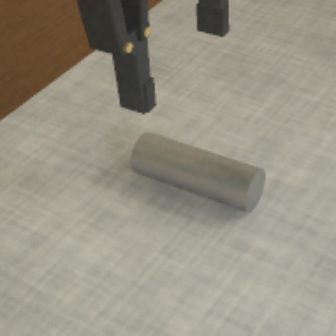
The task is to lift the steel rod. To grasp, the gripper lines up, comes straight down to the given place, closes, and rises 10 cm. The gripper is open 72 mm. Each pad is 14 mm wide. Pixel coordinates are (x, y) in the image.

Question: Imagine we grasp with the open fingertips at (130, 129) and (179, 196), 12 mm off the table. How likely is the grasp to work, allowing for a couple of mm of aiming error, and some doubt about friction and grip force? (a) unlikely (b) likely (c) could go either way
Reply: a
